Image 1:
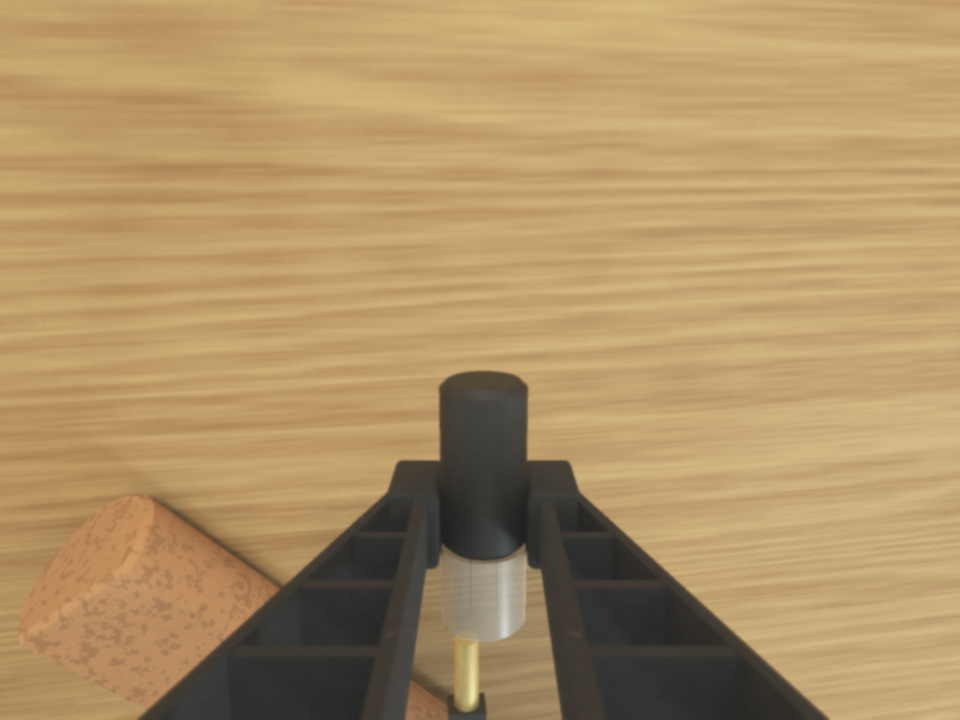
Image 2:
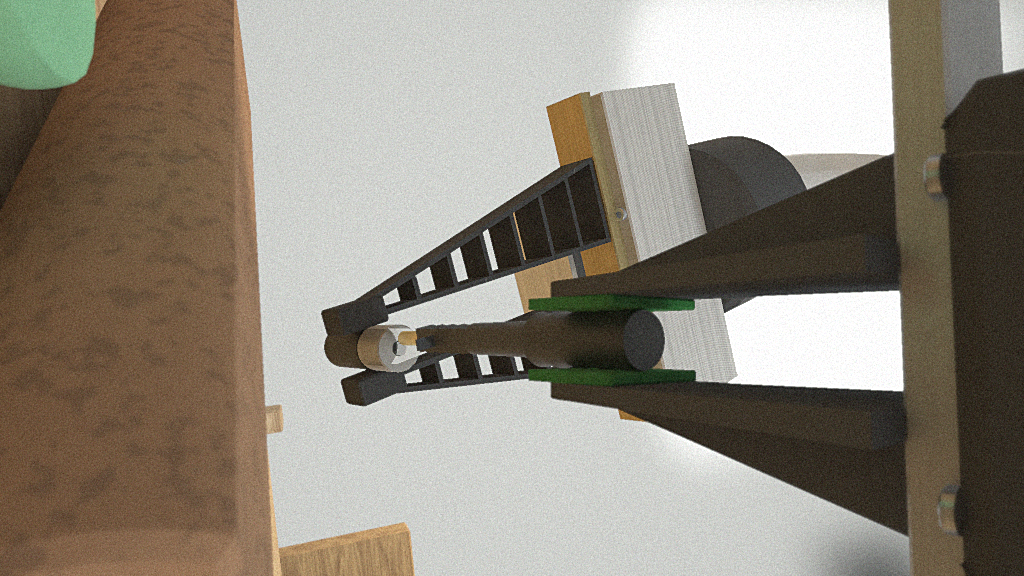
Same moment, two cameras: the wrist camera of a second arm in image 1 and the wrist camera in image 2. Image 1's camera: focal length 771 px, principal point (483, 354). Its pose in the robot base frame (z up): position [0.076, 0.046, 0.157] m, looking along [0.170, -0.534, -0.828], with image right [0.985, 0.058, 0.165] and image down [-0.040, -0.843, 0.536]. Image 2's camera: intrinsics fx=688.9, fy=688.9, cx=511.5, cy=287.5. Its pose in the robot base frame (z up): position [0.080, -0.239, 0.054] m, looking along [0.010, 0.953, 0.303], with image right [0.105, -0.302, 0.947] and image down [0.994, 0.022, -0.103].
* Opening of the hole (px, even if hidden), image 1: (483, 618)
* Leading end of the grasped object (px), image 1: (466, 638)
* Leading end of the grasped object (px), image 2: (404, 338)
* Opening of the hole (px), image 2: (399, 348)
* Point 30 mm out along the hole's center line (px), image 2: (459, 350)
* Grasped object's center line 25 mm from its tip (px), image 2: (453, 338)
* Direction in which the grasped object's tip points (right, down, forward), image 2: [-0.60, 0.05, 0.80]
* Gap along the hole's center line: 3.1 mm
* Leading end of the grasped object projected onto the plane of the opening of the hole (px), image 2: (398, 338)
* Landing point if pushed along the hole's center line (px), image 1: (466, 620)
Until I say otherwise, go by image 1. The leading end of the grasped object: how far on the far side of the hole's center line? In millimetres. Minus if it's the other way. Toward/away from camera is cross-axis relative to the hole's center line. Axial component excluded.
-0.5
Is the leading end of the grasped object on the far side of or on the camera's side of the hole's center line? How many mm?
0.5 mm to the camera's side
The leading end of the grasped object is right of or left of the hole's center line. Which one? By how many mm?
2.7 mm left
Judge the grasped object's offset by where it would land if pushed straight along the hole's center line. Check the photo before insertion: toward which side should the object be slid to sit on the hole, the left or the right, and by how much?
The right, 2.7 mm
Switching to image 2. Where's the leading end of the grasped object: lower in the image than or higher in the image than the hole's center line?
Higher
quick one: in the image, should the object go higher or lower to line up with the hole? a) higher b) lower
b
